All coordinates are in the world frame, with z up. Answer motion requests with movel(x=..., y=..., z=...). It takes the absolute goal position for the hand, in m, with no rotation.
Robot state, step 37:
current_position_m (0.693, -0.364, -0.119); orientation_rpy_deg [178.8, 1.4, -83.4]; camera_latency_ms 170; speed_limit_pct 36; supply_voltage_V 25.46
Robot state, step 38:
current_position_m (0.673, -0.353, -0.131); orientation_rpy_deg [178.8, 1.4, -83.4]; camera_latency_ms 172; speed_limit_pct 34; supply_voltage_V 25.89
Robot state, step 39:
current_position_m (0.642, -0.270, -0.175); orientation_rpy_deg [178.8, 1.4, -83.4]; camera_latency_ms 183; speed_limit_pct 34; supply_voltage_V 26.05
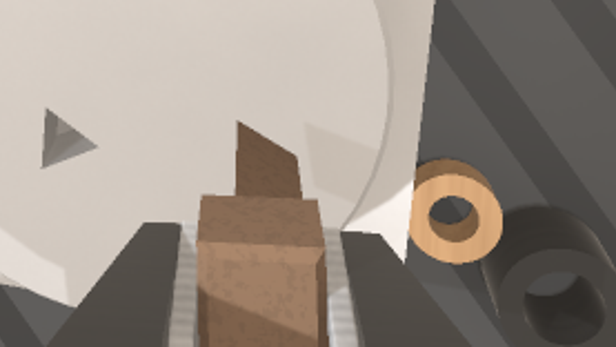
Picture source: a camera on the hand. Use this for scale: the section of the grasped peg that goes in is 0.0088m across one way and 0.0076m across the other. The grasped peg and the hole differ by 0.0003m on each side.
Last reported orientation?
[178.8, 1.4, -83.4]
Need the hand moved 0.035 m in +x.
movel(x=0.677, y=-0.270, z=-0.175)
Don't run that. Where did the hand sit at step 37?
(0.693, -0.364, -0.119)
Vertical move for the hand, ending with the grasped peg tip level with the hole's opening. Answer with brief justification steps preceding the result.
Now at (0.642, -0.270, -0.175)
Move by (0.000, 0.000, -0.008)
x: 0.642 + 0.000 = 0.642
y: -0.270 + 0.000 = -0.270
z: -0.175 - 0.008 = -0.183
Final answer: movel(x=0.642, y=-0.270, z=-0.183)
